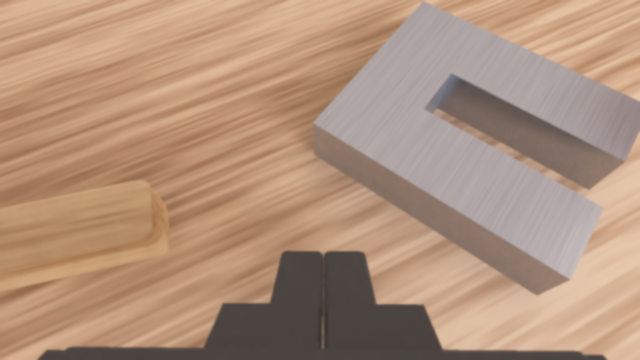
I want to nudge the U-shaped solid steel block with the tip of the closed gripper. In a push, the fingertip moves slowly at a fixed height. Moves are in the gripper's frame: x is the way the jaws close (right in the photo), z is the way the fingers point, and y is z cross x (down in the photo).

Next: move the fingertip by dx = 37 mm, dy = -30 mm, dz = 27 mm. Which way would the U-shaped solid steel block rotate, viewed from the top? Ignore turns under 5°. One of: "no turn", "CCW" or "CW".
no turn
